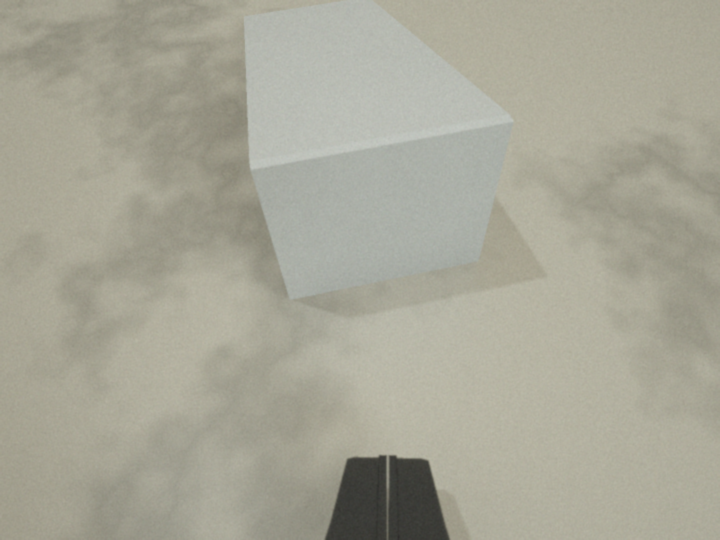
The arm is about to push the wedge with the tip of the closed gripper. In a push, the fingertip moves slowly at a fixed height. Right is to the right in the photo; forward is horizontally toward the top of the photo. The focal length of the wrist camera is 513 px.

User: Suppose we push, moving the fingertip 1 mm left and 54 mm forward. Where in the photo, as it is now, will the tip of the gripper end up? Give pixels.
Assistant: (374, 217)

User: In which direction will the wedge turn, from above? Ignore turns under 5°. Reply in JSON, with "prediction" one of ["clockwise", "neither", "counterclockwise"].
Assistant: {"prediction": "neither"}

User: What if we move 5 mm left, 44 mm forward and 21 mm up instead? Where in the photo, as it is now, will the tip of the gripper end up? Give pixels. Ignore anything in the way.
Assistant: (352, 185)

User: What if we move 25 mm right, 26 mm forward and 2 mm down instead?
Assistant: (512, 329)

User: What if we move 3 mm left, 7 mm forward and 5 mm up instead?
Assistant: (366, 420)

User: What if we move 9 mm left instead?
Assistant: (332, 472)
